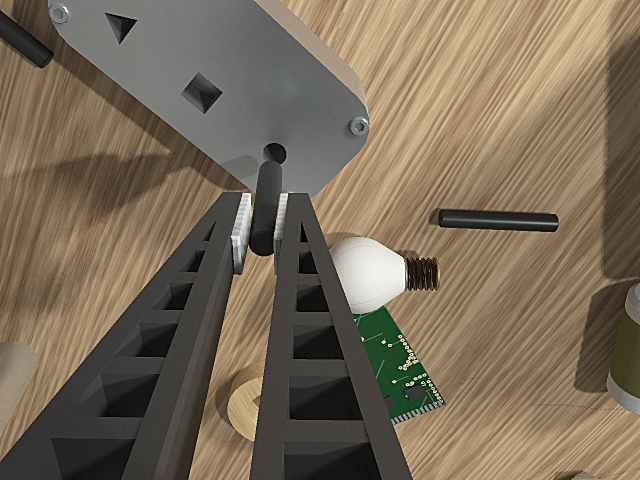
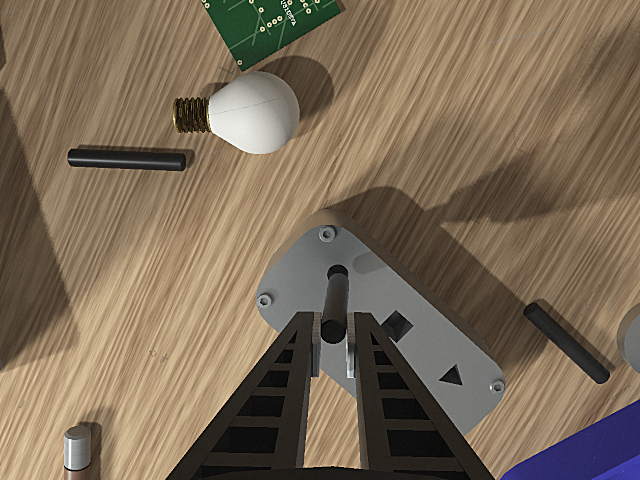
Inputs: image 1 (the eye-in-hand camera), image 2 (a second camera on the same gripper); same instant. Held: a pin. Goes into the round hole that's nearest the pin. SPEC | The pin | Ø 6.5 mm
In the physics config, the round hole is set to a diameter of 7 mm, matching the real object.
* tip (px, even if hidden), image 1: (270, 171)
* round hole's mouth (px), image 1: (274, 154)
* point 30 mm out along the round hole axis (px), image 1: (265, 200)
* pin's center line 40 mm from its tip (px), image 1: (263, 242)
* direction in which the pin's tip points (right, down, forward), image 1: [-0.03, -0.49, 0.87]
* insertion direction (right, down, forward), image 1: [0.01, -0.49, 0.87]
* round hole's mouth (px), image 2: (337, 274)
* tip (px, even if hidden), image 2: (338, 282)
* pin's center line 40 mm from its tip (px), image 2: (332, 331)
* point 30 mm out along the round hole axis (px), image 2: (338, 304)
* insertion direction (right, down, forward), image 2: [0.03, -0.22, 0.97]
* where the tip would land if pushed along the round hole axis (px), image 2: (338, 273)
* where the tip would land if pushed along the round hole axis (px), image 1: (273, 156)
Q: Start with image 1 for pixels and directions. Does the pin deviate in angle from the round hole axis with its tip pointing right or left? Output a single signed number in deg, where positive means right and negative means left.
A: -2
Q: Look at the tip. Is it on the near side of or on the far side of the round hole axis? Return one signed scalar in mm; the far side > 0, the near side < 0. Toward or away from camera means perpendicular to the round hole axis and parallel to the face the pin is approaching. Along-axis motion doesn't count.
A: 0.6
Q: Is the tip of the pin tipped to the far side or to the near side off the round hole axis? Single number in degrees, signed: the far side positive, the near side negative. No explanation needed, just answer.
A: 1
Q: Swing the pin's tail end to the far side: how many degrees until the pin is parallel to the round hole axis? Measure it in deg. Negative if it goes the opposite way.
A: 1
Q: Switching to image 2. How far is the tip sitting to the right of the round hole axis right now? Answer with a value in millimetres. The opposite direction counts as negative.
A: 0.2
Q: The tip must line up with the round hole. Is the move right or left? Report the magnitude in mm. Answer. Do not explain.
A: left, 0.2 mm
